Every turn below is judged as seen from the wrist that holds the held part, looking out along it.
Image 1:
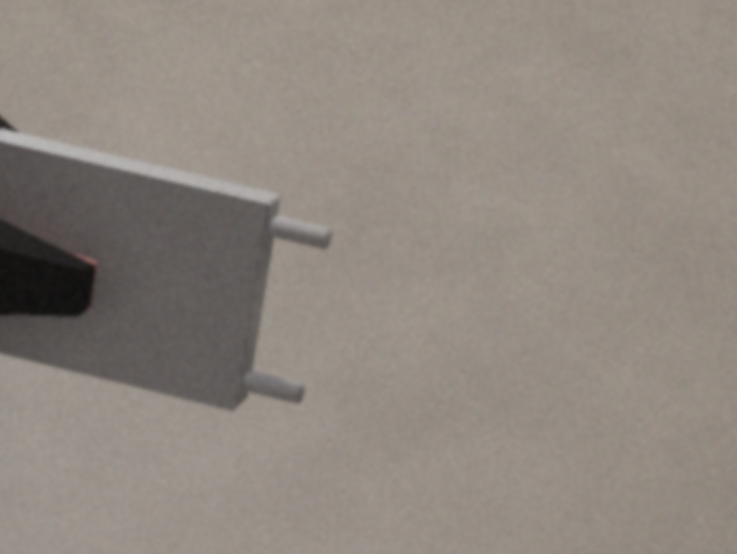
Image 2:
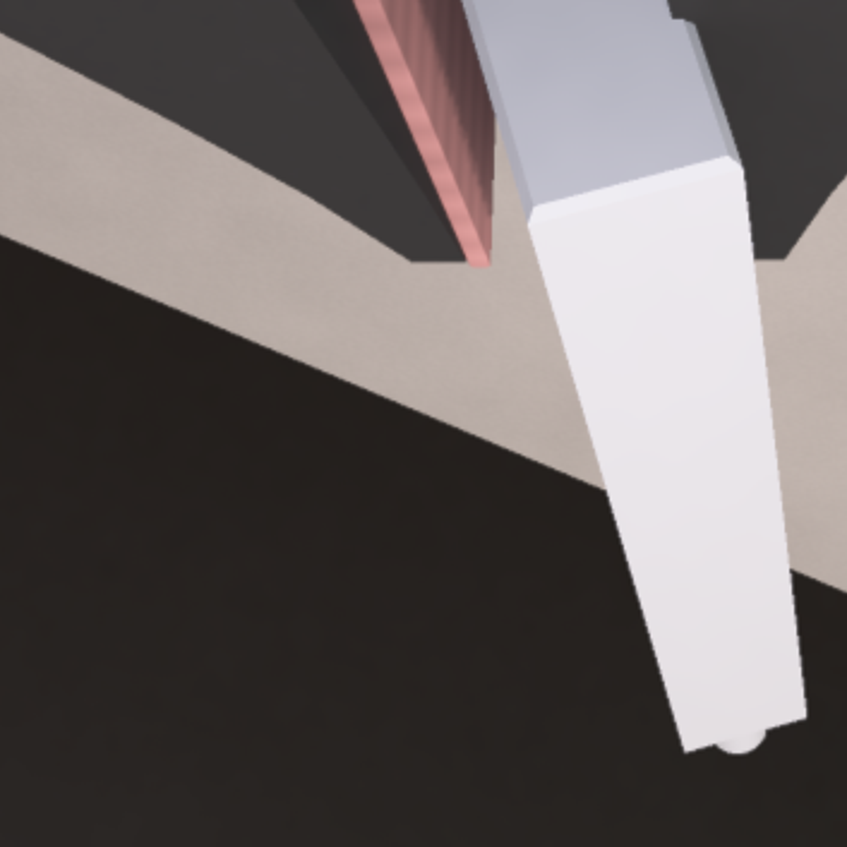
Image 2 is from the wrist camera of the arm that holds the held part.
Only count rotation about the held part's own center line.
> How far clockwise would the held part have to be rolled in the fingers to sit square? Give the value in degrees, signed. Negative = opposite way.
16.7

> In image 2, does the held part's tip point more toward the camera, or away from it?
Away

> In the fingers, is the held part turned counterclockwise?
Yes
